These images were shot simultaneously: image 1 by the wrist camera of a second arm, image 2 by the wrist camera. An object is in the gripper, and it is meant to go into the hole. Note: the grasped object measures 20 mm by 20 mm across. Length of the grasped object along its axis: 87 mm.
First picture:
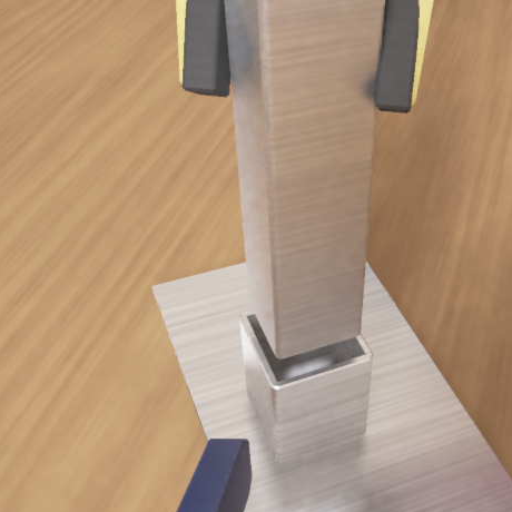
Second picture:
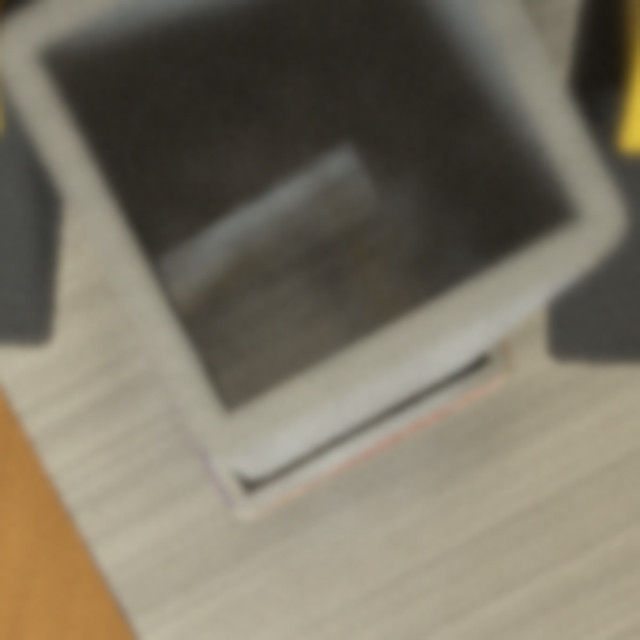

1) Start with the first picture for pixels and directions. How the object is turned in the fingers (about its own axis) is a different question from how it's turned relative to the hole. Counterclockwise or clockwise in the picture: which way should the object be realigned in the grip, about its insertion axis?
clockwise
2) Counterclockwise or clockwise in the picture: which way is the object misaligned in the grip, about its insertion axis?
counterclockwise
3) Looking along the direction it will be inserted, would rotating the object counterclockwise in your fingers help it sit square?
No
